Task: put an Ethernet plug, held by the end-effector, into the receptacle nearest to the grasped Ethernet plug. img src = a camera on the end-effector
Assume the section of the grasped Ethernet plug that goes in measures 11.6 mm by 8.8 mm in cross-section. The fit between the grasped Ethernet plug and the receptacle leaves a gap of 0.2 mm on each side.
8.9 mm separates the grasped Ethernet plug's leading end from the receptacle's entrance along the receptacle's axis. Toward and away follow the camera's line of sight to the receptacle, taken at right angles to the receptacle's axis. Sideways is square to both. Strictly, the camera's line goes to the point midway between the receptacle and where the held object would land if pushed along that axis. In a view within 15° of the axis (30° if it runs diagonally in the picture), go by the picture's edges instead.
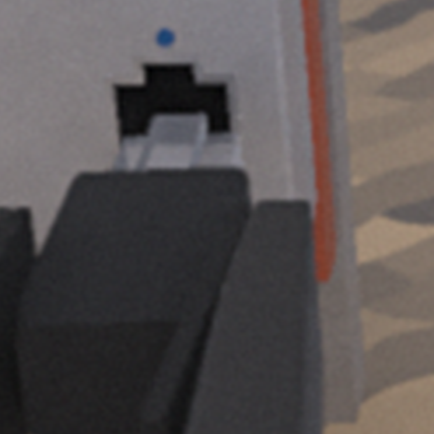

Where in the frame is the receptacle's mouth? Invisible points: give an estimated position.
[173, 114]
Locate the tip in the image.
[185, 164]
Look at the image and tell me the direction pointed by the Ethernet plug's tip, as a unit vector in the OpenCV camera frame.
[-0.08, -0.38, 0.92]
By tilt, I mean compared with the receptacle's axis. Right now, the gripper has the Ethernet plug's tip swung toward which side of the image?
Left
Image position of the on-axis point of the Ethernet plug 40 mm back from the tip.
[126, 342]
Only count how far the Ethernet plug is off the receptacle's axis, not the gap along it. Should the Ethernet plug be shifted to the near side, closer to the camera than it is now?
Yes
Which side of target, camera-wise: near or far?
Far.
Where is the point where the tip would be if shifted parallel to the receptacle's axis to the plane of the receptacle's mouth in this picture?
[200, 134]
